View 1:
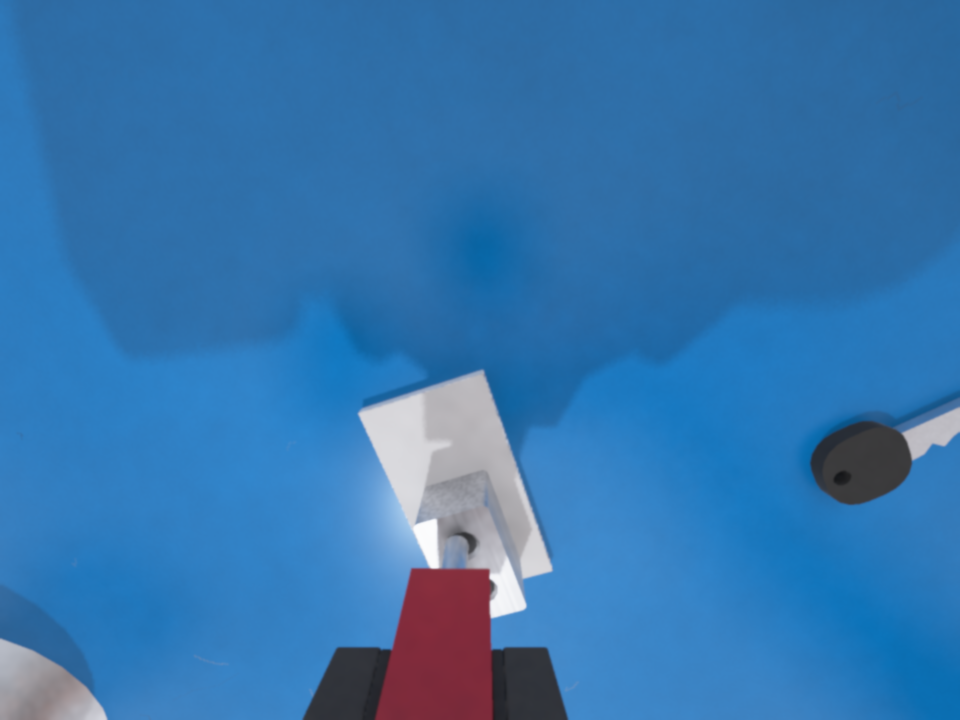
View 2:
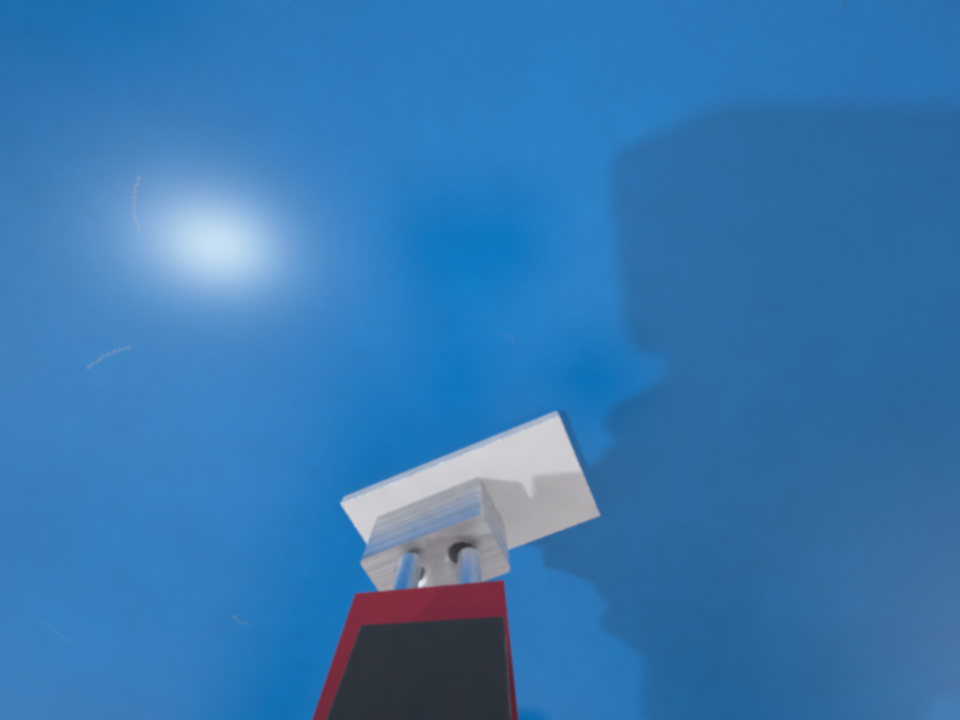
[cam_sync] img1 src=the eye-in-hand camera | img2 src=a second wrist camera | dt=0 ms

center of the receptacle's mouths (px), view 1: [471, 568]
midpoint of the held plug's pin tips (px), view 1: [457, 569]
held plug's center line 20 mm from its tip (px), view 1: [447, 676]
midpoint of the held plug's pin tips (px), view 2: [439, 559]
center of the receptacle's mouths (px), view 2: [436, 566]
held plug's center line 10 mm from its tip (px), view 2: [435, 604]
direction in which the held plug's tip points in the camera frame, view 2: [-0.03, -0.28, 0.96]
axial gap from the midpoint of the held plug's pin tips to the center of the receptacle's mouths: 1 mm
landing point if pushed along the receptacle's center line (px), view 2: [440, 554]
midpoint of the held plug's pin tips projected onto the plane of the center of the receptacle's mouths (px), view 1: [457, 563]

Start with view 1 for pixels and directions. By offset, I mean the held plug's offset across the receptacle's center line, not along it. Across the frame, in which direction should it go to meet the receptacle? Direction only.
right

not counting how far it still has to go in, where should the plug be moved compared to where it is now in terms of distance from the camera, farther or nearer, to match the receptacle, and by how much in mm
farther, 1 mm

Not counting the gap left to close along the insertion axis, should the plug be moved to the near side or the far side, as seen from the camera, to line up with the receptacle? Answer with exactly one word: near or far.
far

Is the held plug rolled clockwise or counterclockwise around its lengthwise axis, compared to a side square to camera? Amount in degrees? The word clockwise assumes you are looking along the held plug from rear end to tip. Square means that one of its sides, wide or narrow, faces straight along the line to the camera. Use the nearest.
counterclockwise, 5°

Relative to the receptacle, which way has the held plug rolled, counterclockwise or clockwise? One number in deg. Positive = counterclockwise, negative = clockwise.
-19

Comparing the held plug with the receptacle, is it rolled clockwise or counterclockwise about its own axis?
clockwise

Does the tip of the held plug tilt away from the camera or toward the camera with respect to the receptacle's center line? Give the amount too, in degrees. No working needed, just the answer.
0°

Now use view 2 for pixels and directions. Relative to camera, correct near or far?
Far

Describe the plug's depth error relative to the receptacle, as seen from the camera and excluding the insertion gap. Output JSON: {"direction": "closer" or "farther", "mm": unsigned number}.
{"direction": "closer", "mm": 3}
